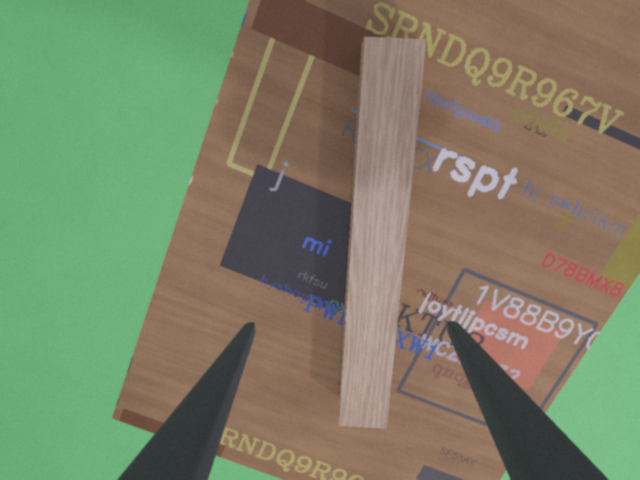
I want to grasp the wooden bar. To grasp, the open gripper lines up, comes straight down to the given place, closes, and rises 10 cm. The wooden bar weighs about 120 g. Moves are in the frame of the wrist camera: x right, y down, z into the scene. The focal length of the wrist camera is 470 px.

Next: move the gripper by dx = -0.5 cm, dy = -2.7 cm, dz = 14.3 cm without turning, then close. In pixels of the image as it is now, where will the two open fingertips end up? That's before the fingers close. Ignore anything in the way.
(279, 240) and (376, 239)

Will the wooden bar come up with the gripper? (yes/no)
no
